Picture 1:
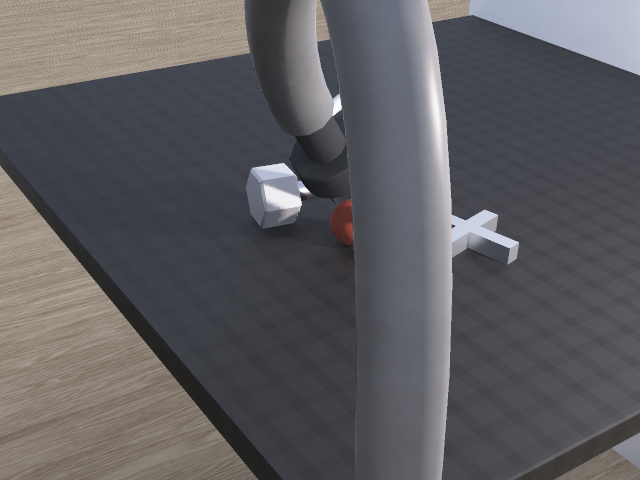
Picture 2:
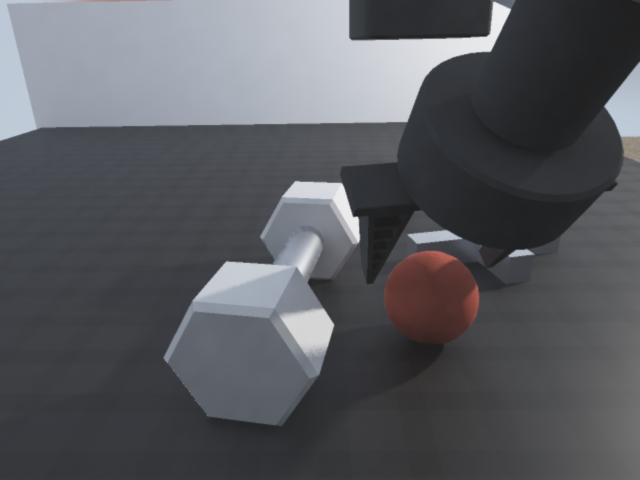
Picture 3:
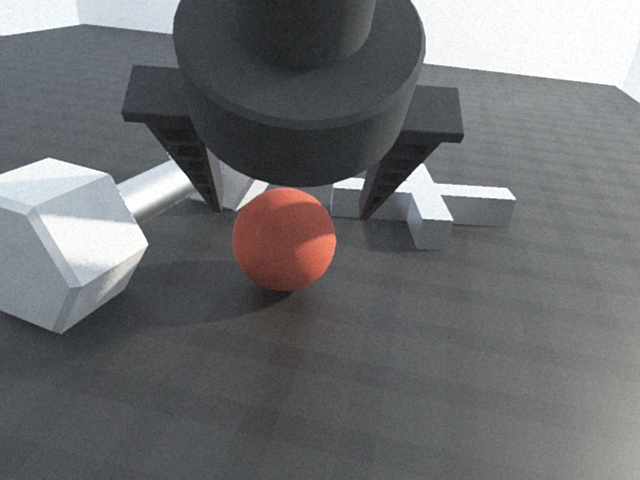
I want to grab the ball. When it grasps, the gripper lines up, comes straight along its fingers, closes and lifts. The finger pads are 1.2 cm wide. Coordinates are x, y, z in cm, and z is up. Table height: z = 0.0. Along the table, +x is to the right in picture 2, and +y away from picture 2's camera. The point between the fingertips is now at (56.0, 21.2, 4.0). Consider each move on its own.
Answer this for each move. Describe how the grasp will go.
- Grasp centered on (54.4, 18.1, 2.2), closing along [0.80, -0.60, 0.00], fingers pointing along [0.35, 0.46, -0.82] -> It slips out as the fingers close.
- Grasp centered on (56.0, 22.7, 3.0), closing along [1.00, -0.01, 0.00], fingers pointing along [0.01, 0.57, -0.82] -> It slips out of the fingers as they lift.
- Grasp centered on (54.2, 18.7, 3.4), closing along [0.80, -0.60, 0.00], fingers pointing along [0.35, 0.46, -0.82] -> A finger catches its edge, and pushes it aside.
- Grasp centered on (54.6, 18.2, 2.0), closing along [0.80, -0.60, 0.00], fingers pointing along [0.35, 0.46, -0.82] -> It slips out as the fingers close.
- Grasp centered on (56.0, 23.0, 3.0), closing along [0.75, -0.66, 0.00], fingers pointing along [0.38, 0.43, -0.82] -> A finger hits the ball on the way in.
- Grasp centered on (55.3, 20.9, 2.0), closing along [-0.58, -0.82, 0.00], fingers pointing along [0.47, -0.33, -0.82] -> It's held firmly, and lifts cleanly.
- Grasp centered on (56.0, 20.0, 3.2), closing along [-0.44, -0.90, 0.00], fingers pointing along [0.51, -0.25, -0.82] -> It's held firmly, and lifts cleanly.
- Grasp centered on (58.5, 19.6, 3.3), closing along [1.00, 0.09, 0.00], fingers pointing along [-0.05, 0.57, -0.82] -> A finger hits the ball on the way in.
